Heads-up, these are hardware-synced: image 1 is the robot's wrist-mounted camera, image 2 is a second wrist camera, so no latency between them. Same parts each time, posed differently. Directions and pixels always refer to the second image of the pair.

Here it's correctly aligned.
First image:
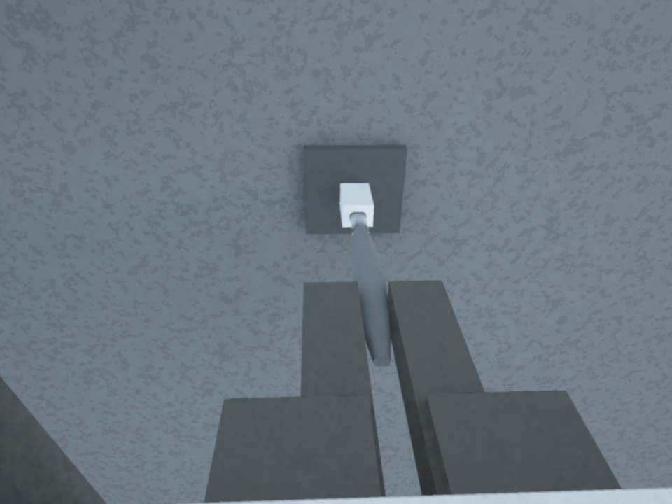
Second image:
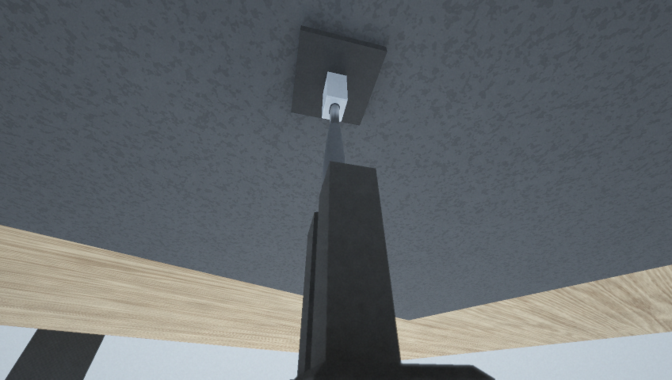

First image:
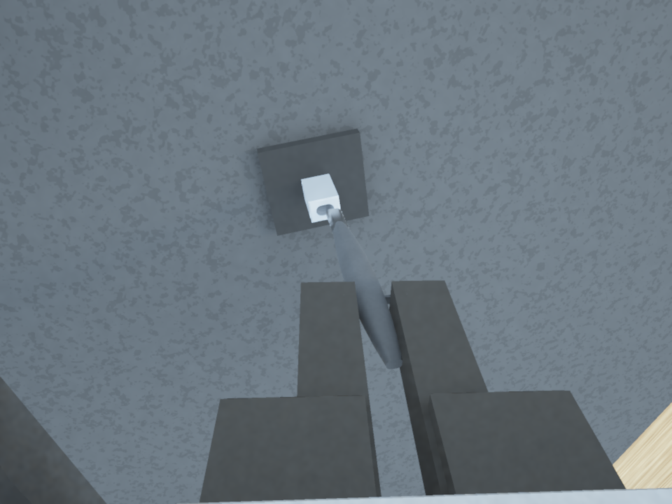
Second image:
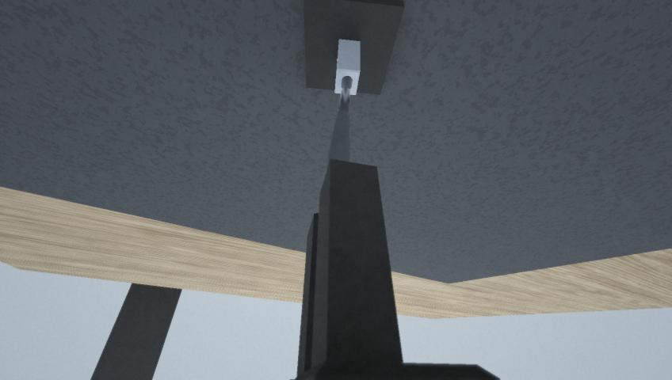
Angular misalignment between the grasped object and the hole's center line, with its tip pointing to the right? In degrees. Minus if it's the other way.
2
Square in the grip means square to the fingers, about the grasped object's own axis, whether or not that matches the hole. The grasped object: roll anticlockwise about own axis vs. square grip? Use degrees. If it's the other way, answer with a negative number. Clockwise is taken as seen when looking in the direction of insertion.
0
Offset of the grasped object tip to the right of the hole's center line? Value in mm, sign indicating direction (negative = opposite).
0

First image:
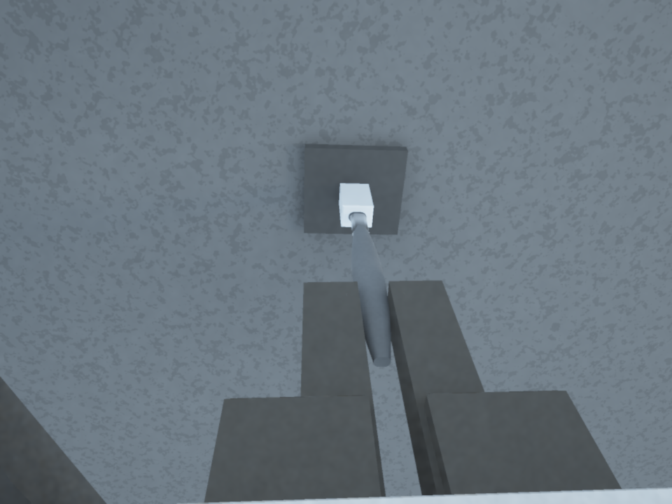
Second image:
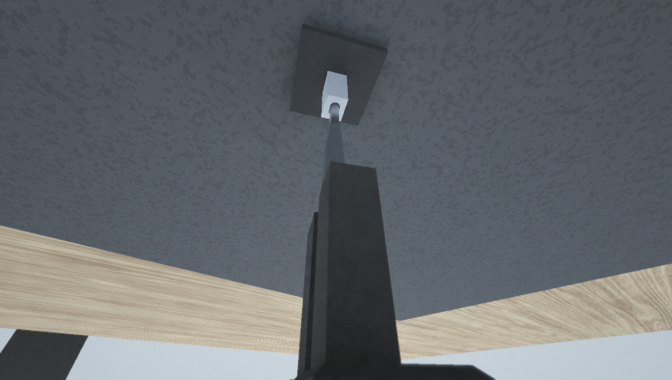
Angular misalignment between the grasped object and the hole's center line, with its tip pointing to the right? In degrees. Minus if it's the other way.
0
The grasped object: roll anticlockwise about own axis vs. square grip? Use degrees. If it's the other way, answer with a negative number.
-2
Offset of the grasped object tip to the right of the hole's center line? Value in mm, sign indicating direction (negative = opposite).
0

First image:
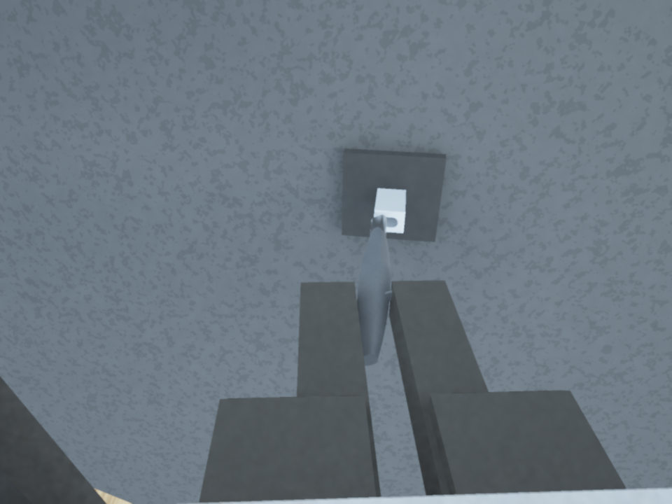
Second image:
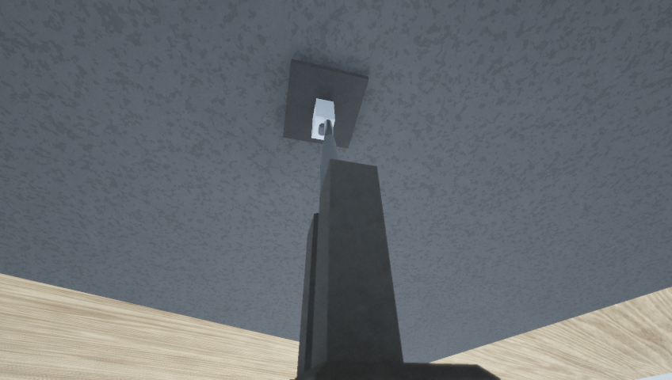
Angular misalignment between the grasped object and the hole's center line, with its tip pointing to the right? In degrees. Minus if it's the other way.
-1
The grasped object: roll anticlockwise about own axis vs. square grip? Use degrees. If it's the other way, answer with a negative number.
28
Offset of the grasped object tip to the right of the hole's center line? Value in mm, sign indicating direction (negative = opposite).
2

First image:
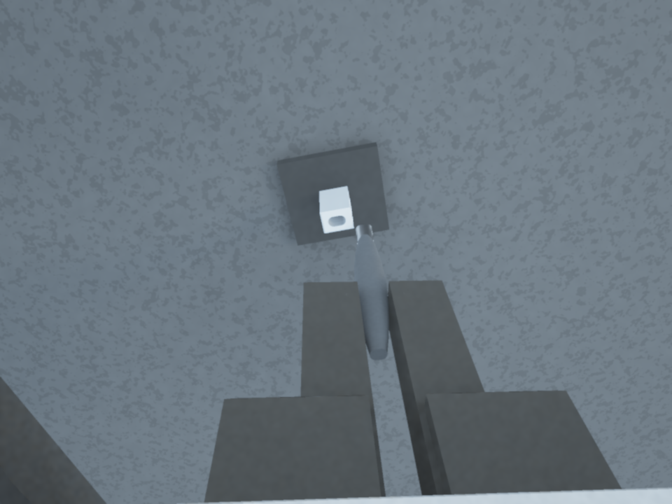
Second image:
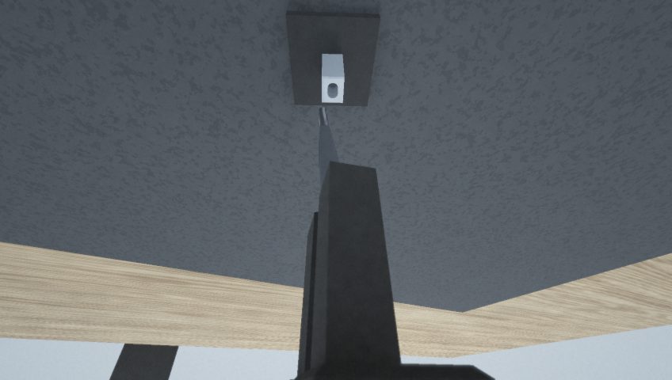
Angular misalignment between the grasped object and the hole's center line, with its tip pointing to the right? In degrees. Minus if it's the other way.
-5
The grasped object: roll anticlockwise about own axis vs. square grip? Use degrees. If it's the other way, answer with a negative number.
10
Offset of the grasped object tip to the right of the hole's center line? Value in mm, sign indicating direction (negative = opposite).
-3

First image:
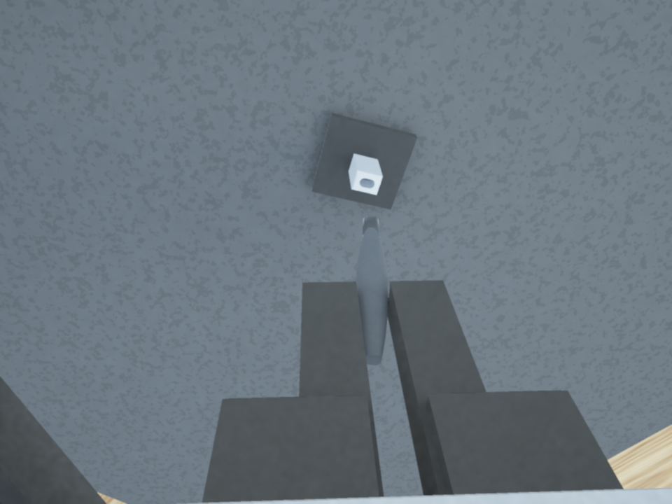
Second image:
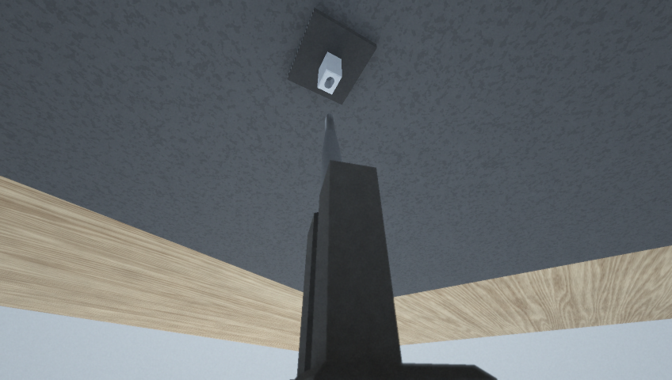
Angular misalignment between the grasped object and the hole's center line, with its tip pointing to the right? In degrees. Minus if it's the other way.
-2
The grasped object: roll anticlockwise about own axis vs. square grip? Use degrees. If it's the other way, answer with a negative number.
-3
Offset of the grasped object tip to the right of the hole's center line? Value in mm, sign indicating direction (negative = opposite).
0
